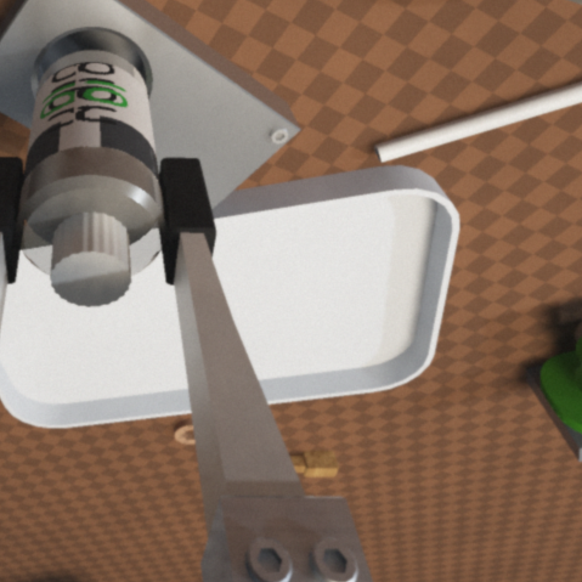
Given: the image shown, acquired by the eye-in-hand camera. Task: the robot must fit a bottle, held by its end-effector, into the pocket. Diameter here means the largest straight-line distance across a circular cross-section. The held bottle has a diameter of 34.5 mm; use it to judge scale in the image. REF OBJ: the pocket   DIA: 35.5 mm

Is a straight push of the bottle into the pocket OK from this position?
Yes. It's lined up and straight, so guide it straight in.
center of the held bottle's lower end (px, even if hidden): (91, 97)
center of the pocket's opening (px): (91, 83)
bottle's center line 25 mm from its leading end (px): (91, 143)
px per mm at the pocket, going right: 3.1
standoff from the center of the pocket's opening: 8.9 mm
